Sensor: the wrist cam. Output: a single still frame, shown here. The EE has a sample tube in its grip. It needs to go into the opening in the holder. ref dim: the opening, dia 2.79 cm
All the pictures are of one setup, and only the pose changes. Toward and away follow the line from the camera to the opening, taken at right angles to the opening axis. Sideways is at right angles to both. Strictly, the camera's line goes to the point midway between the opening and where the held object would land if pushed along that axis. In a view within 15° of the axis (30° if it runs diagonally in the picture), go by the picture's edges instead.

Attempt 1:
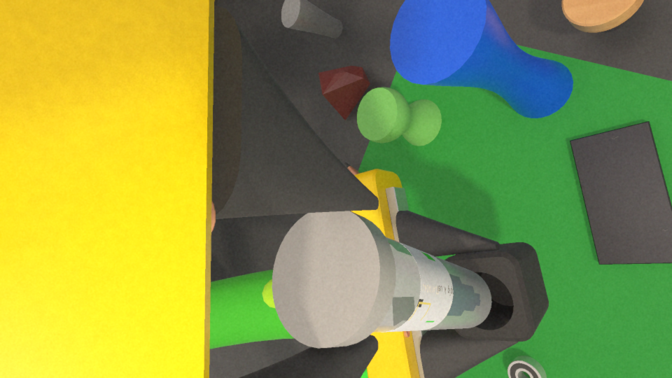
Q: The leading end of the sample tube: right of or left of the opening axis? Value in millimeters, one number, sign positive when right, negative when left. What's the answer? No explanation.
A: -5
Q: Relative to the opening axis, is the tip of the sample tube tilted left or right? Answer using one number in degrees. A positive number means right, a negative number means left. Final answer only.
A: -1
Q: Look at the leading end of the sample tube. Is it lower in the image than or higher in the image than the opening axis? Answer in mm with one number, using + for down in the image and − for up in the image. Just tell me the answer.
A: -4
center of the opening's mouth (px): [482, 300]
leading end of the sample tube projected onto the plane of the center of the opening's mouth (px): [471, 291]

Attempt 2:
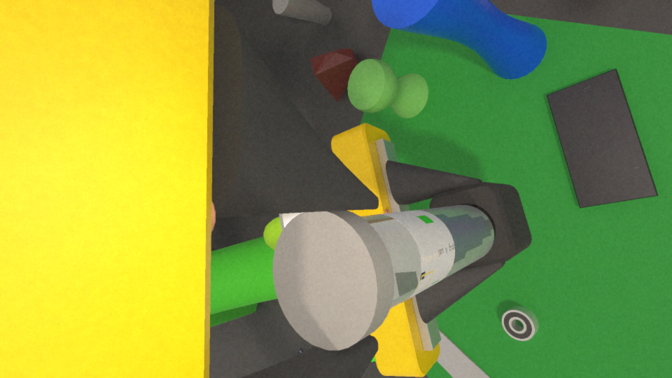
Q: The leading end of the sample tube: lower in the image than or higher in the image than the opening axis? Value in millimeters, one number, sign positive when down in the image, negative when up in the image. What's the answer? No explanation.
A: 1
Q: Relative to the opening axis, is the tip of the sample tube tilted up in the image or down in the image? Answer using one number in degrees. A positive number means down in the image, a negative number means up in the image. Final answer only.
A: -1
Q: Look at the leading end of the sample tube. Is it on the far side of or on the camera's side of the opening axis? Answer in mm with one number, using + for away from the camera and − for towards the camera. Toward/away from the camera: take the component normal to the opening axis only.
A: -4
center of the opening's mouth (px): [467, 229]
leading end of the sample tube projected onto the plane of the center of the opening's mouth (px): [476, 229]

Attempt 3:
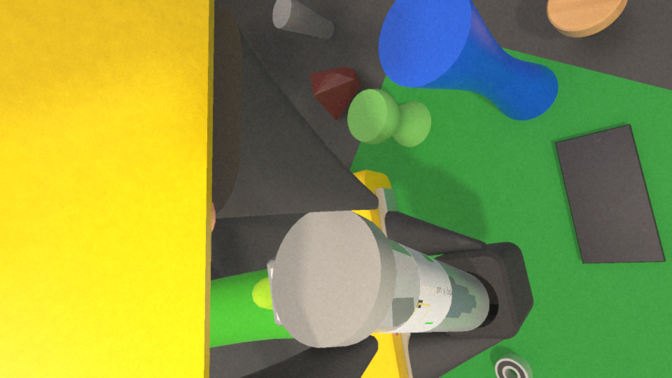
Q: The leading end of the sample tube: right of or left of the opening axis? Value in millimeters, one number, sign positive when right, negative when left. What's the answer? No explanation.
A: 0
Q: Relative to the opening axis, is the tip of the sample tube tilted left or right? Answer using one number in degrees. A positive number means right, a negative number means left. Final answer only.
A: 0
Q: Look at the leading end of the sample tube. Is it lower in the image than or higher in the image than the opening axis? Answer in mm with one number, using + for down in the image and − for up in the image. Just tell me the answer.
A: -3
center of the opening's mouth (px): [468, 299]
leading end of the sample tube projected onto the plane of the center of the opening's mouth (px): [468, 293]

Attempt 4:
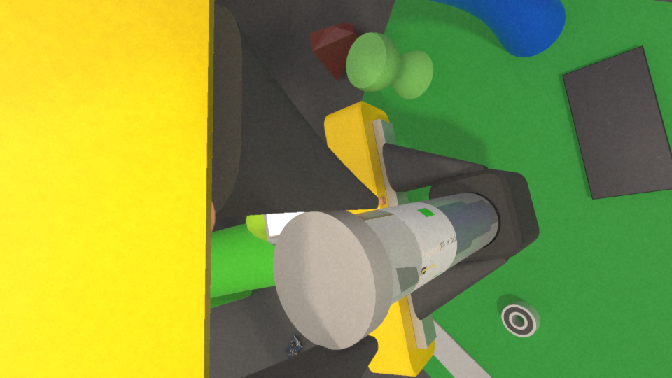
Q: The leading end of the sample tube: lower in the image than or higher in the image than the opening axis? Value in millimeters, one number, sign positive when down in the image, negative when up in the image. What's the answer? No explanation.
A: 0
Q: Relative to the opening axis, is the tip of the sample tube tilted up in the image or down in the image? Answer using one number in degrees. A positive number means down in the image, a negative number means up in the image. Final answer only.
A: -3
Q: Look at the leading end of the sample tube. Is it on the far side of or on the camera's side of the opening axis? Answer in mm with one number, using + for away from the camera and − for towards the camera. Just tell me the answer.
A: 0
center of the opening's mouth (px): [469, 220]
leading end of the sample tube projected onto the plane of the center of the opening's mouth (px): [470, 220]

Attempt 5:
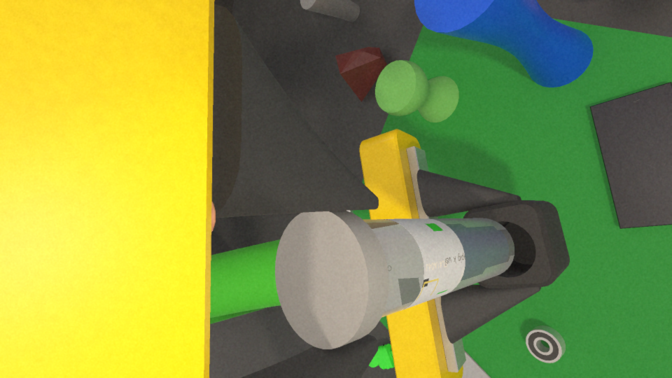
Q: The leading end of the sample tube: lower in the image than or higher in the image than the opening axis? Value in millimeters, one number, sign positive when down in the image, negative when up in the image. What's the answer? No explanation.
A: -4
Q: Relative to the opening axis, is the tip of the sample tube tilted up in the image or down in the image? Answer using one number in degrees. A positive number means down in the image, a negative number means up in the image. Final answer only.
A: 3
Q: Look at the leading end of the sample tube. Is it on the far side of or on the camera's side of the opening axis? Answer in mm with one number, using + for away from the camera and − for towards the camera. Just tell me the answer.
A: 2
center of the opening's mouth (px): [504, 249]
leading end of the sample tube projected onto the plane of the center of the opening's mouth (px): [496, 243]

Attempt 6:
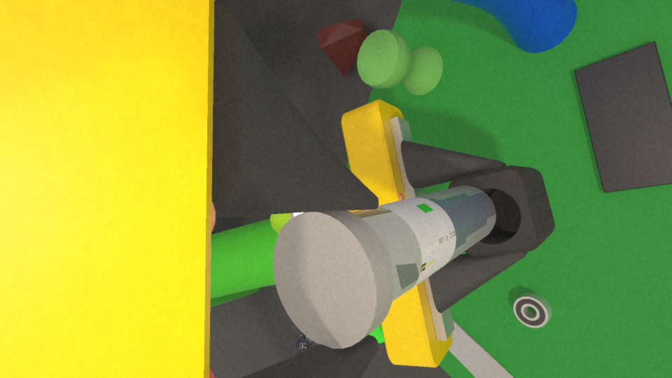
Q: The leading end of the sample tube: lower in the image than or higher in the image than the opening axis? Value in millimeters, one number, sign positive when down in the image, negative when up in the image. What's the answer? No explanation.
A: -4
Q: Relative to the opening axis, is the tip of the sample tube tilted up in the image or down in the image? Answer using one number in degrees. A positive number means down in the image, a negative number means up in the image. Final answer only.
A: -3
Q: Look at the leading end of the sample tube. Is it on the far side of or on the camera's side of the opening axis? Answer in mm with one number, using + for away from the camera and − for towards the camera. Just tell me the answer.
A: 6
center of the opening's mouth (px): [489, 216]
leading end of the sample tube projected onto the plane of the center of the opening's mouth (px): [475, 211]

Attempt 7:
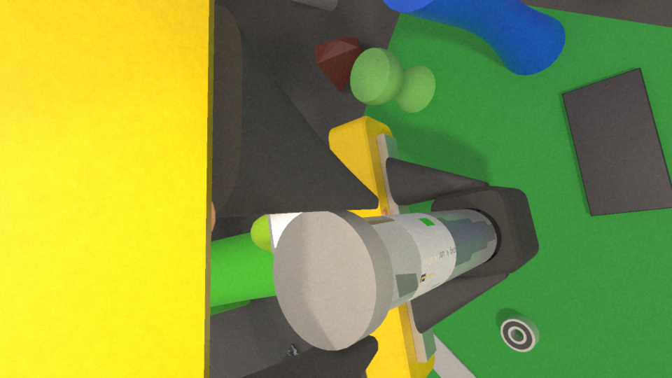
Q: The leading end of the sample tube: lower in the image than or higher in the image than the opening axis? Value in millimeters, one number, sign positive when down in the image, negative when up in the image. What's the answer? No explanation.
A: 0
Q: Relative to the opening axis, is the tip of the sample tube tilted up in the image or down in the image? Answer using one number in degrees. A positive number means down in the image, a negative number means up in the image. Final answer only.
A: 0
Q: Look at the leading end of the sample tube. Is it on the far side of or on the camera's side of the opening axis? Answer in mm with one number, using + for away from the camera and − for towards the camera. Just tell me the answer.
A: 0
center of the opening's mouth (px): [470, 236]
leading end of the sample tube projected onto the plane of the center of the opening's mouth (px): [470, 236]

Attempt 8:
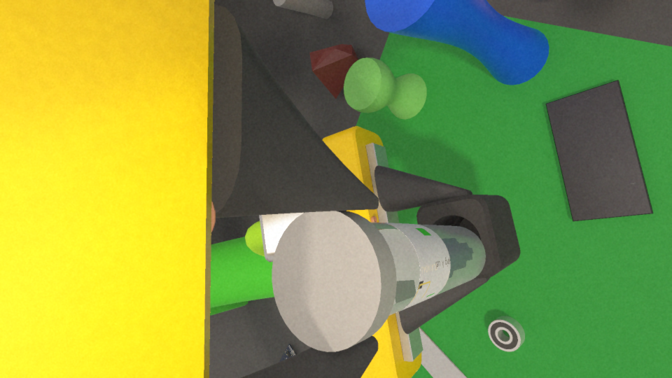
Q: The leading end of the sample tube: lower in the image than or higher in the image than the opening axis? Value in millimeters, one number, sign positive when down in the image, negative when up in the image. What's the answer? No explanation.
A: 6
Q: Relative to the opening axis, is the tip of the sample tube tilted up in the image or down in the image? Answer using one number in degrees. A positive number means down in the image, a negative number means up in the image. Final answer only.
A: 3
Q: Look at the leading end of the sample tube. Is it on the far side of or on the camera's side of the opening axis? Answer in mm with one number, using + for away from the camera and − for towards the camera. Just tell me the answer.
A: -3
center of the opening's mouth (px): [453, 242]
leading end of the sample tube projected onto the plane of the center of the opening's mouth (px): [463, 251]
